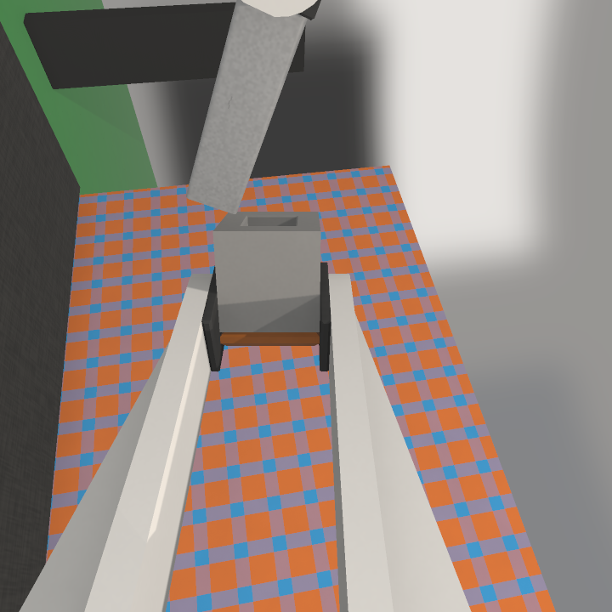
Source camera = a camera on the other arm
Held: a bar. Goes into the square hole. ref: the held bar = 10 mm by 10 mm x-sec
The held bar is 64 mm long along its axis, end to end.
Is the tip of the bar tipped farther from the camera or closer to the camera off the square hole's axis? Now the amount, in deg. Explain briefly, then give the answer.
If it were straight, the bar would be seen about 82° from end-on
It's seen about 53° from end-on
Its tail end leans 82 - 53 = 29° closer to the camera, so its tip points farther from the camera
Answer: farther, 29°
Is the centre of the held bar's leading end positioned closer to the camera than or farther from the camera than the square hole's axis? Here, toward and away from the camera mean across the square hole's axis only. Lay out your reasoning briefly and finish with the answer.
Tip at (215, 191), square hole at (270, 220)
Gap along the axis ≈ 6.5 mm
Pushed straight in, it lands at (217, 224)
Its miss has a component of 2.2 px closer to the camera
Scale that way ≈ 0.97 px/mm
Offset = 2.2 / 0.97 = 2.3 mm
Answer: closer
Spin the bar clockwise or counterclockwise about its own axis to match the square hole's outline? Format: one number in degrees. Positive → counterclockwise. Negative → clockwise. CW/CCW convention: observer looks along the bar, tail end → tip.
-3
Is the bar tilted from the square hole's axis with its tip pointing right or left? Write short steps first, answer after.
Tip at (215, 191)
30 mm back along its center line: (262, 41)
If it were straight, that would be at (204, 17)
The difference has a component of 57.2 px right
At about 6.11 px/mm, that's 57.2 / 6.11 = 9.4 mm
Its tail end leans asin(9.4 / 30) = 18° that way, so its tip points left
Answer: left
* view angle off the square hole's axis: 79°
